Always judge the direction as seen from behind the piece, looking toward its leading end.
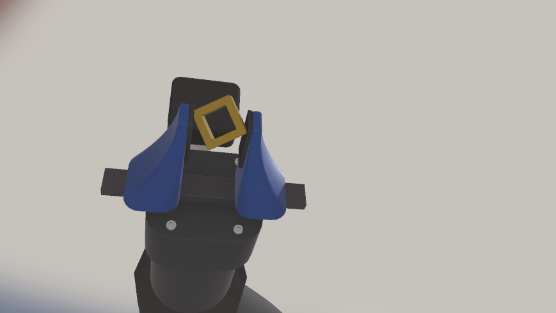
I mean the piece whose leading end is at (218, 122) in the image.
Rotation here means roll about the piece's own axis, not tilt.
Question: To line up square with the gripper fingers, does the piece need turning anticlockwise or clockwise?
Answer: Anticlockwise
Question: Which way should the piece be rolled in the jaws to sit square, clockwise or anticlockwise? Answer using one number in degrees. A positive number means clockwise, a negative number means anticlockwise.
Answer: -30
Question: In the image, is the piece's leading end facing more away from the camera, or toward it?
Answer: Toward
